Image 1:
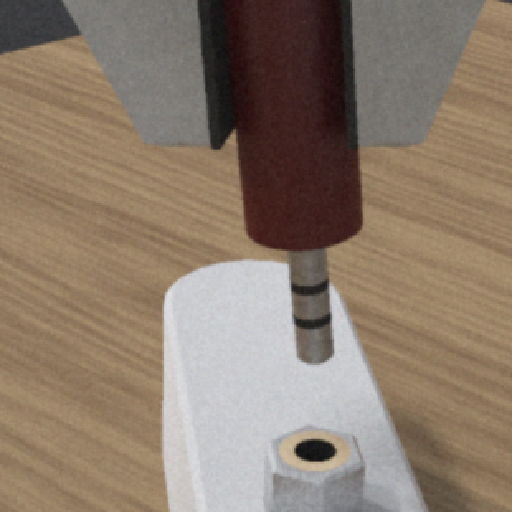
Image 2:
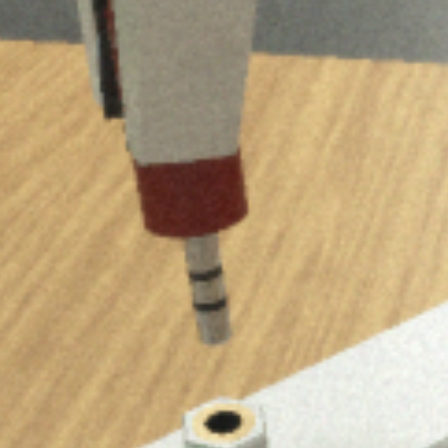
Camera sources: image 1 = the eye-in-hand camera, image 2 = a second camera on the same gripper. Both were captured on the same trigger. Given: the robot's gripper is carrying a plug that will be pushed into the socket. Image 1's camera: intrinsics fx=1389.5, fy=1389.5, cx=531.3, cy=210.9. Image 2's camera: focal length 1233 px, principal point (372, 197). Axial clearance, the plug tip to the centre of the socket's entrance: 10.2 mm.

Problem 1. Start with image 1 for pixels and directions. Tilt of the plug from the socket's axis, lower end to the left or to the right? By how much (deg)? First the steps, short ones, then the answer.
Lower end at (315, 358)
30 mm back along its center line: (291, 53)
If it were straight, that would be at (333, 50)
The difference has a component of 42.0 px to the left
At about 12.02 px/mm, that's 42.0 / 12.02 = 3.5 mm
Its upper end leans asin(3.5 / 30) = 7° that way, so its lower end points to the right
So: right, 7°
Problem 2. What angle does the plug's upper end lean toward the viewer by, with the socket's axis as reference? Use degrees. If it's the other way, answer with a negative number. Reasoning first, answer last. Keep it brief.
If it were straight, the plug would be seen about 60° from end-on
It's seen about 58° from end-on
Its upper end leans 60 - 58 = 2° toward the viewer, so its lower end points away from the viewer
So: 2
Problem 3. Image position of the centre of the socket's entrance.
(315, 451)
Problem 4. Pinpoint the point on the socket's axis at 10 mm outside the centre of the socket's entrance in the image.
(320, 360)
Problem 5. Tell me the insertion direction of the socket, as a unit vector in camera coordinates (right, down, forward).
[-0.11, 0.91, 0.40]
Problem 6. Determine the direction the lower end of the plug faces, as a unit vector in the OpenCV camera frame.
[0.00, 0.90, 0.44]
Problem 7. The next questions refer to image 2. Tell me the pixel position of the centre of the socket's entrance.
(223, 422)
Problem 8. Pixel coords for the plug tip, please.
(216, 340)
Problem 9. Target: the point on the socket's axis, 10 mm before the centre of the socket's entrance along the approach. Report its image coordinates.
(217, 344)
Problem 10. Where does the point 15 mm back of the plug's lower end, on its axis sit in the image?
(194, 206)
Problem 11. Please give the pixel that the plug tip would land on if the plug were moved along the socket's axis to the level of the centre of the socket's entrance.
(222, 419)
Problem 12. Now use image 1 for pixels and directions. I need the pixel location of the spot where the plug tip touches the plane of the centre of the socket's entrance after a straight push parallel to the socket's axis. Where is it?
(310, 450)
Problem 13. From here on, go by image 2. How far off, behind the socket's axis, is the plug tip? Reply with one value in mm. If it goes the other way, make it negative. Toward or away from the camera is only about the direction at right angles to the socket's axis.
0.5
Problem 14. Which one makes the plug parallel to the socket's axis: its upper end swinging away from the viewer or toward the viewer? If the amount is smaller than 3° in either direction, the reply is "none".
toward
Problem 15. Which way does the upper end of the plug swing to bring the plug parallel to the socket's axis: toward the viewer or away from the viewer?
toward
